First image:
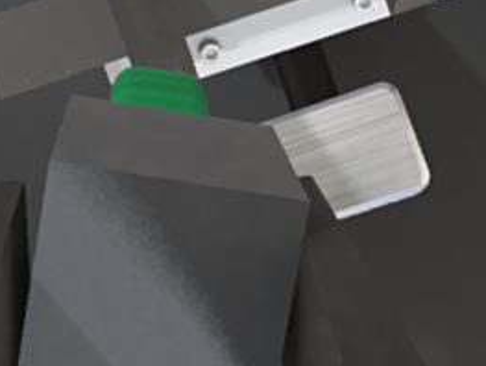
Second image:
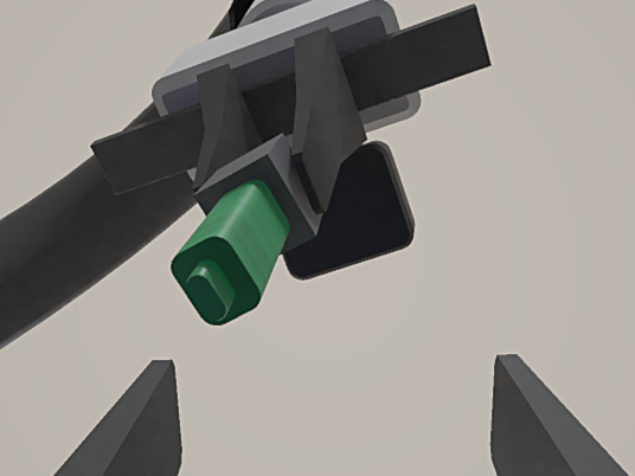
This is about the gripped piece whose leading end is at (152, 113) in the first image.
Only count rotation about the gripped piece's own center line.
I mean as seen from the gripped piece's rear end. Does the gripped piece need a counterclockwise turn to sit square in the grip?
Yes
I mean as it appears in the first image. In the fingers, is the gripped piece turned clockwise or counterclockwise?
Clockwise
